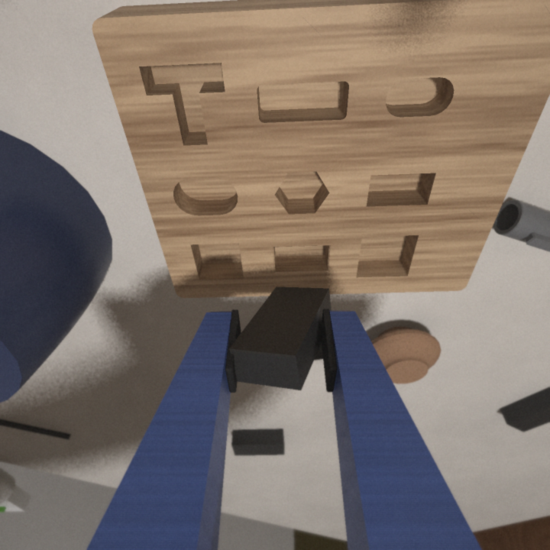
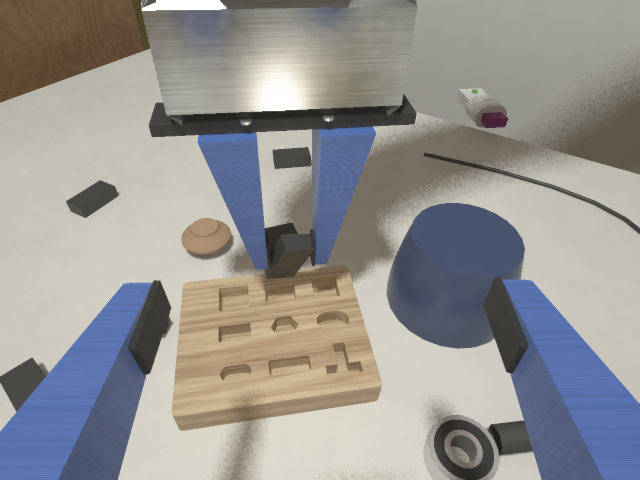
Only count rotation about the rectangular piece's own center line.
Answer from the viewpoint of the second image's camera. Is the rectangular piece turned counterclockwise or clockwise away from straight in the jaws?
counterclockwise
